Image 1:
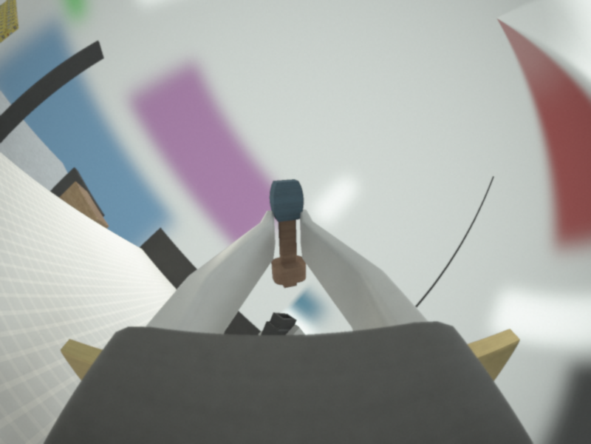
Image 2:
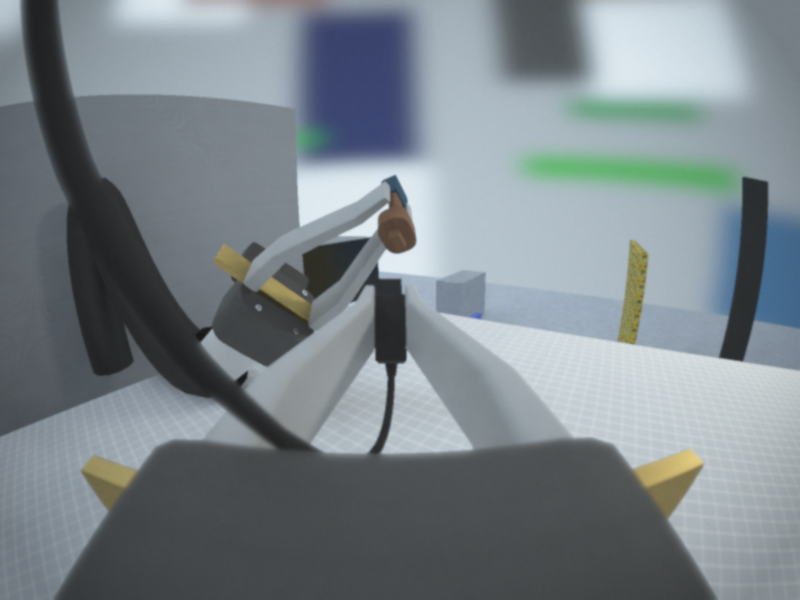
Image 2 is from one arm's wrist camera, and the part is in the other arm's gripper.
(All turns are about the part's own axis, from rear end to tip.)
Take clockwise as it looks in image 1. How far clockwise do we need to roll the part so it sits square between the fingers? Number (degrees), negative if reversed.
17
